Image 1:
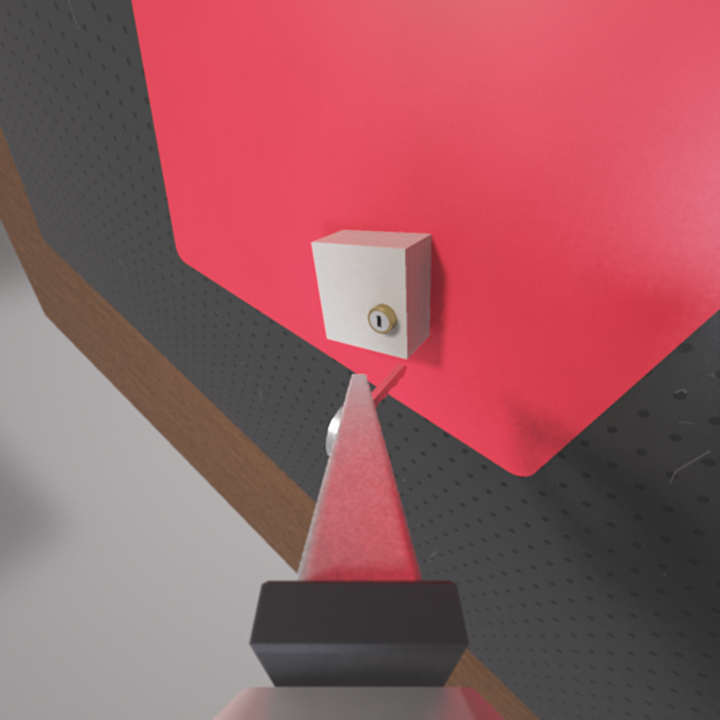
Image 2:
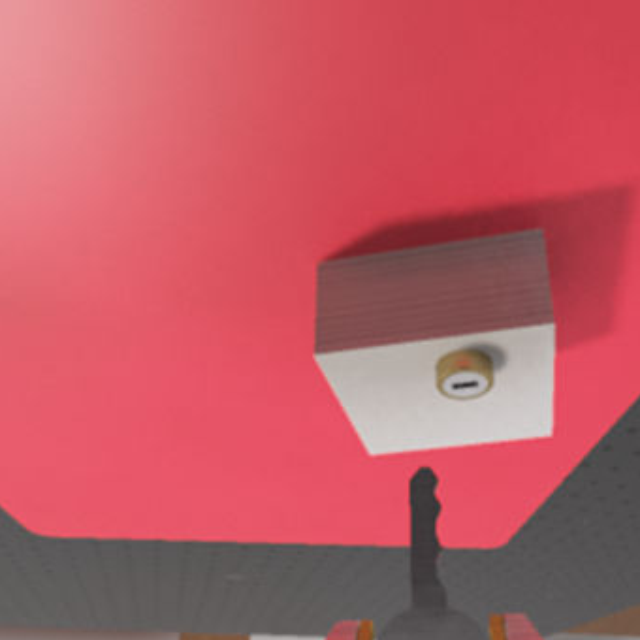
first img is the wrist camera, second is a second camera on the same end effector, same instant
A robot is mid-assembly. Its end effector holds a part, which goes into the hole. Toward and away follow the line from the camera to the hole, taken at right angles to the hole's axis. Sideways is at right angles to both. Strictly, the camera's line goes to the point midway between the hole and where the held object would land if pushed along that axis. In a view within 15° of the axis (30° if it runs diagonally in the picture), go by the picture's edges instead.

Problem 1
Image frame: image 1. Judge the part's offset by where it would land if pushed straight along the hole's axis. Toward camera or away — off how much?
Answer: 31.6 mm toward the camera.
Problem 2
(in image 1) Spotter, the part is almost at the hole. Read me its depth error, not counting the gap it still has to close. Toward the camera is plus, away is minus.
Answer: +31.6 mm
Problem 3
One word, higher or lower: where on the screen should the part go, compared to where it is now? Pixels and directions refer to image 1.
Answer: higher
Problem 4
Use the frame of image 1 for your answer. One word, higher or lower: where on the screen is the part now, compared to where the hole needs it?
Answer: lower
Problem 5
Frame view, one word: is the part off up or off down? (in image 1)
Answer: down
